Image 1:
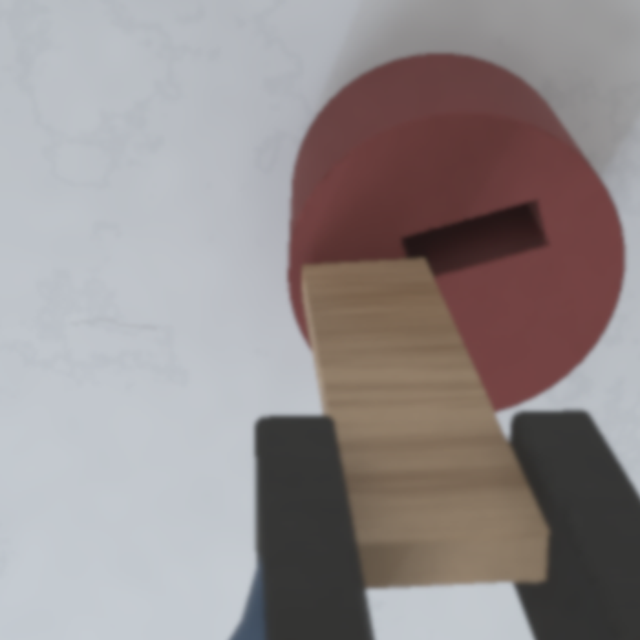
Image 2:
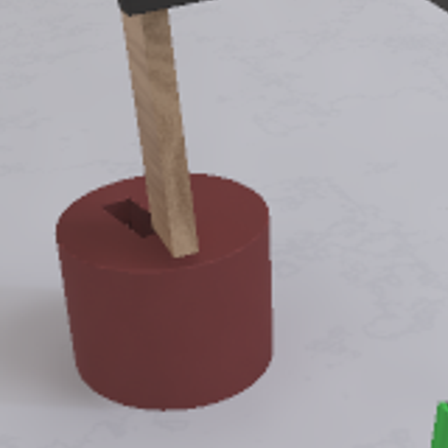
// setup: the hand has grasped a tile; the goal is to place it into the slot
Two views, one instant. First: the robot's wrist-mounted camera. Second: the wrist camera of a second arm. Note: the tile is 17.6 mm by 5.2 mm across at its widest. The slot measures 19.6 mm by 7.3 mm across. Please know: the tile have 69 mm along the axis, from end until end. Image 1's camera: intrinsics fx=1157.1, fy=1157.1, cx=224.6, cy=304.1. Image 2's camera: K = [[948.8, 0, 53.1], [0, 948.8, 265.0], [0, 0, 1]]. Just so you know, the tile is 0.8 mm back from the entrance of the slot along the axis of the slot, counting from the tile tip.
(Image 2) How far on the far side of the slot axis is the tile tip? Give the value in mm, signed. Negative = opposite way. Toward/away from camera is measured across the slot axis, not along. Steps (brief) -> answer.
Image 2: leading end at [174, 239], slot at [135, 216]
Image 1: leading end at [363, 278], slot at [474, 242]
Let g be the gap along the axis, d the offset away from image 2's camera, and s the offset to the right in image 2
s ≈ 8.1 mm
In image 2 it looks -5.8 mm out along the axis: 0.89 g + 0.45 d - 0.01 s = -5.8
In image 1 it looks -16.5 mm across the axis (right is positive): 0.85 d - 0.52 s = -16.5
Solving: g = 0.9 mm, d = -14.5 mm
Final answer: -14.5
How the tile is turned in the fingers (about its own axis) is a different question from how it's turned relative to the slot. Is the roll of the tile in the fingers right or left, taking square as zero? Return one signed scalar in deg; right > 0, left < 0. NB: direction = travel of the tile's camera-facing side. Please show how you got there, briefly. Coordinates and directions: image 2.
Across its leading end, its midline runs from [163, 242] to [186, 236]
Square in the fingers, that would run from [162, 242] to [186, 237]
So it's rolled about 2° right
Final answer: 2
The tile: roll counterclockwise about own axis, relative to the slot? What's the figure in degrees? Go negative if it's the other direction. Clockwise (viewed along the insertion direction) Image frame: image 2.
-15
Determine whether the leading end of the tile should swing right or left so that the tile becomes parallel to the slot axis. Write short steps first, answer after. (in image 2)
Leading end at [174, 239]
30 mm back along its center line: [156, 105]
If it were straight, that would be at [163, 107]
The difference has a component of 6.6 px left
At about 5.03 px/mm, that's 6.6 / 5.03 = 1.3 mm
Its rear end leans asin(1.3 / 30) = 2° that way, so its leading end points right
Final answer: left
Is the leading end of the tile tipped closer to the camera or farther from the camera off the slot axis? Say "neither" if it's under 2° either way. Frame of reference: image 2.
closer
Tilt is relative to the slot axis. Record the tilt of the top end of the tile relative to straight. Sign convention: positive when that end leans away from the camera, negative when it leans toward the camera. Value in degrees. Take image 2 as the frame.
4°
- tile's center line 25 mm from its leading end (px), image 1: [385, 352]
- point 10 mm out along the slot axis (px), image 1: [483, 269]
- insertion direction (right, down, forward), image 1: [0.07, -0.42, 0.91]
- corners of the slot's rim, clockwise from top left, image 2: [101, 206], [128, 197], [171, 227], [143, 237]
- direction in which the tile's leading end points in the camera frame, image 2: [0.18, 0.89, 0.42]
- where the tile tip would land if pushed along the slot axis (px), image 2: [175, 243]
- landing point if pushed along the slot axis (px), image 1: [362, 275]
